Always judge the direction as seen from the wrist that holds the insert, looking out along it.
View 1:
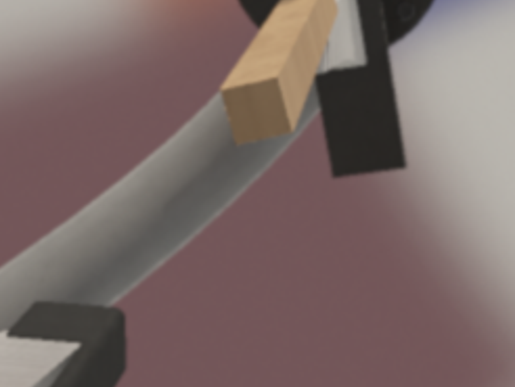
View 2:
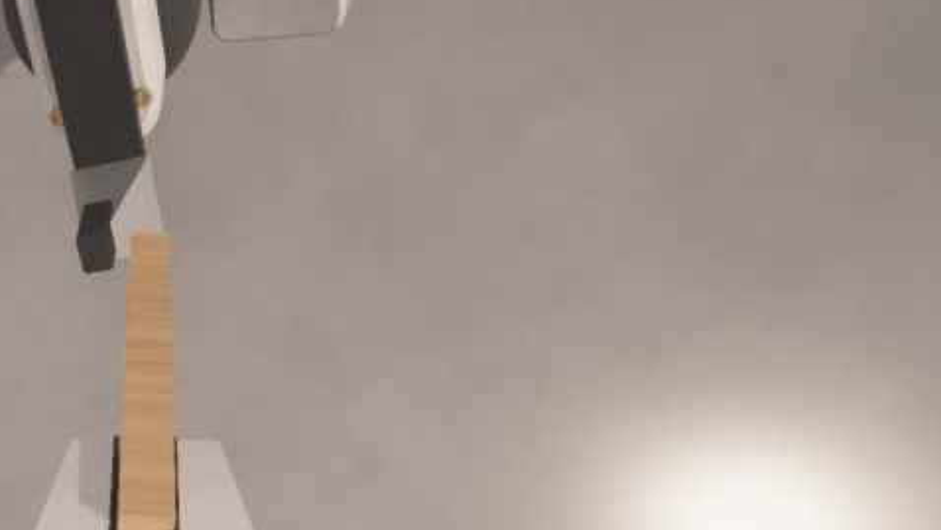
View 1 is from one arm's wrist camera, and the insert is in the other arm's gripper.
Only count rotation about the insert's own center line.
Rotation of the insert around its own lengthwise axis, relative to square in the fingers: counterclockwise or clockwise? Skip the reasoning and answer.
clockwise

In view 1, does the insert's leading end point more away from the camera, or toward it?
toward
